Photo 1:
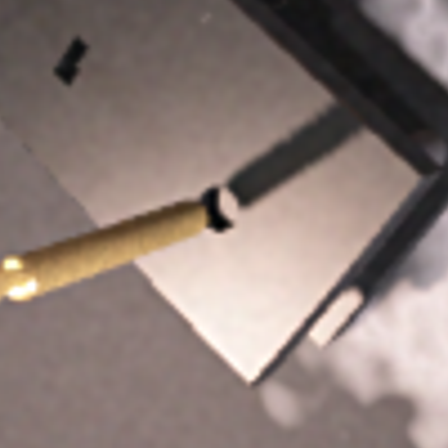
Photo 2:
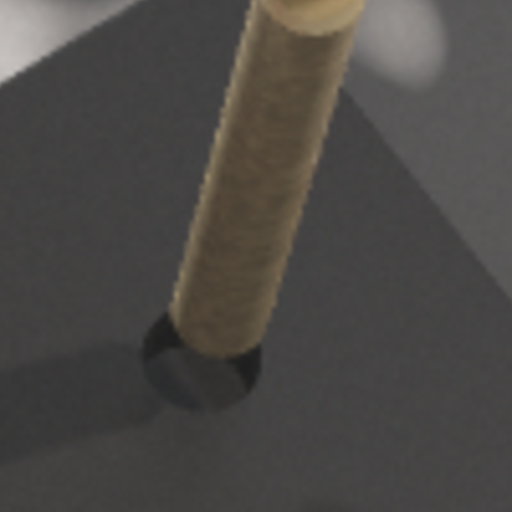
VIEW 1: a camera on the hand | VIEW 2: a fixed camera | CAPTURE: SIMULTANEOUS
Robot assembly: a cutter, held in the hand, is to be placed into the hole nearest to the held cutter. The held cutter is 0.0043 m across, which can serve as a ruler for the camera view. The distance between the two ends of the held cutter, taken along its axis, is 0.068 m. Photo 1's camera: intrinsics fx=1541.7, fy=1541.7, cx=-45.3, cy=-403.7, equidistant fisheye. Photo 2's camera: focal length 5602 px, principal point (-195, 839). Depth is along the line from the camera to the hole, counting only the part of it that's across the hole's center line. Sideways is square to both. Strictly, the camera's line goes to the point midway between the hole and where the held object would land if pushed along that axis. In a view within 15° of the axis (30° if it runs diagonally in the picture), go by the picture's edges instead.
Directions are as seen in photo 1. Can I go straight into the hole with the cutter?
Yes. It's lined up and straight, so push it straight in.
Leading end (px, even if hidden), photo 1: (192, 216)
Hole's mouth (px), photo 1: (217, 209)
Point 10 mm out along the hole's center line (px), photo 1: (167, 227)
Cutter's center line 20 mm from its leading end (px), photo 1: (83, 255)
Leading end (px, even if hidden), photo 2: (218, 317)
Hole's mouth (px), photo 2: (201, 357)
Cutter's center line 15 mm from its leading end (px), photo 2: (262, 163)
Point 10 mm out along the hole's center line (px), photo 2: (229, 260)
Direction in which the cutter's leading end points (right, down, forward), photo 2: [-0.05, 0.34, 0.94]
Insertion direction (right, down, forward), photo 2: [-0.05, 0.34, 0.94]
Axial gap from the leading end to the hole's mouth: 4.7 mm
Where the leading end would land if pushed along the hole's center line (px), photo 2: (205, 362)
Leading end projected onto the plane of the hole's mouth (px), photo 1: (215, 207)

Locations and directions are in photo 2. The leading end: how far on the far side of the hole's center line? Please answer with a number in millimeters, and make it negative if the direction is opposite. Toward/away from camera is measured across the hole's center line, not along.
-0.2
